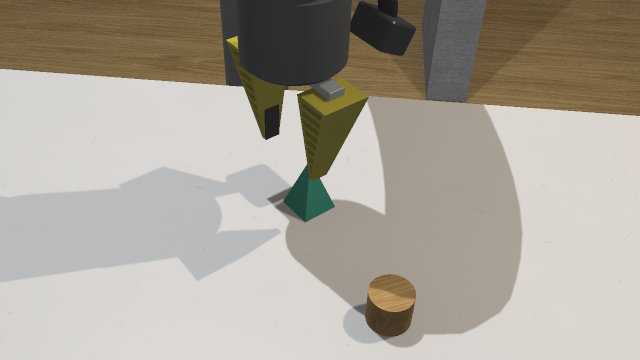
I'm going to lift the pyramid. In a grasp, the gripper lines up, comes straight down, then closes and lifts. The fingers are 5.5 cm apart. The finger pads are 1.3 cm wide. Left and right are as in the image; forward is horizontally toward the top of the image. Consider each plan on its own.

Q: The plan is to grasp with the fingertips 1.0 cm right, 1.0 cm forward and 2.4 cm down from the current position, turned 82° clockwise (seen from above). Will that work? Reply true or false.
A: true

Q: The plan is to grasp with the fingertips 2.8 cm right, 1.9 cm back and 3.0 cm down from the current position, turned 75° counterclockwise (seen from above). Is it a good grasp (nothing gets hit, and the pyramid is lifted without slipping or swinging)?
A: No

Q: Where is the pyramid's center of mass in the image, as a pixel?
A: (309, 193)

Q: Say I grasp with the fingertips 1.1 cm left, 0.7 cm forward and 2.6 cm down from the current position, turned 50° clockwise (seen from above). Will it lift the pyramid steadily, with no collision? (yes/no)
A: no

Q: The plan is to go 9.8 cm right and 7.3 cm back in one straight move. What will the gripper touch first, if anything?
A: Nothing

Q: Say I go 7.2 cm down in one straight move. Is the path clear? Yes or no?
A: No

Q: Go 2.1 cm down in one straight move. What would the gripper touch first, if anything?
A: Nothing

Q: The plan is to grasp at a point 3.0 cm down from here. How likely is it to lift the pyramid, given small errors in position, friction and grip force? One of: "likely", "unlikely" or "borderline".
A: borderline

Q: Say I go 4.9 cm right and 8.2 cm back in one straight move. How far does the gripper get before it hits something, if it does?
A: All the way
